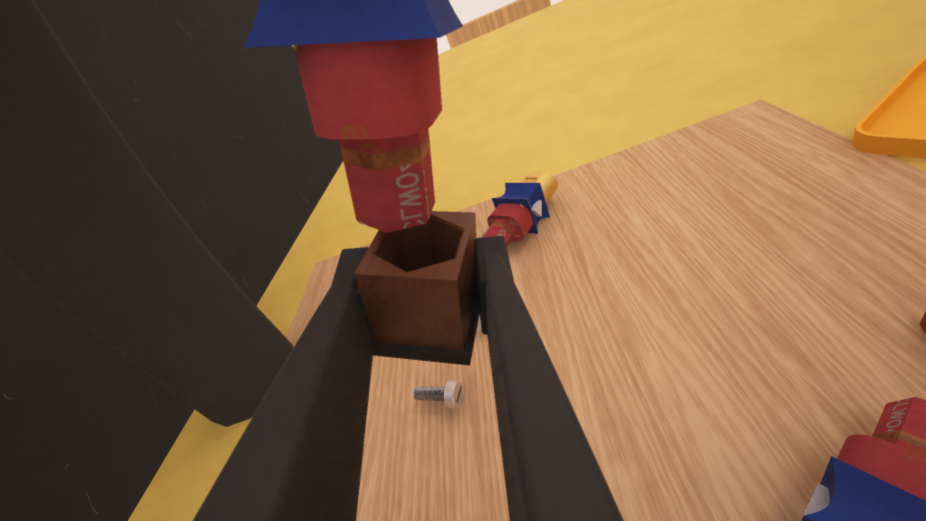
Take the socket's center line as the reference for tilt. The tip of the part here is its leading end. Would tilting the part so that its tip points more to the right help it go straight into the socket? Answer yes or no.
yes

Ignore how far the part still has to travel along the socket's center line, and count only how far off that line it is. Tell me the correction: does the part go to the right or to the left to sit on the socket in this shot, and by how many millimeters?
To the right, 4.1 millimeters

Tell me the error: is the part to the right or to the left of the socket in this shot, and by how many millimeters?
To the left, 4.1 millimeters

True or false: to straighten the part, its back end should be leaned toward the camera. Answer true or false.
true

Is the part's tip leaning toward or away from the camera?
It's leaning toward the camera.

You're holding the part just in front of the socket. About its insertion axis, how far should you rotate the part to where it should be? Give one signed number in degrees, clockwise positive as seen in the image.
+4°

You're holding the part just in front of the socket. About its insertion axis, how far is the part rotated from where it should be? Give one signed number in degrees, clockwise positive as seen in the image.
-4°

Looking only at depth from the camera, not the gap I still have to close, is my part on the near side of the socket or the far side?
It's on the far side.

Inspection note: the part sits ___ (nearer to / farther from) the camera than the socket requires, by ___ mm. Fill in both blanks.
Farther from, 7.9 mm
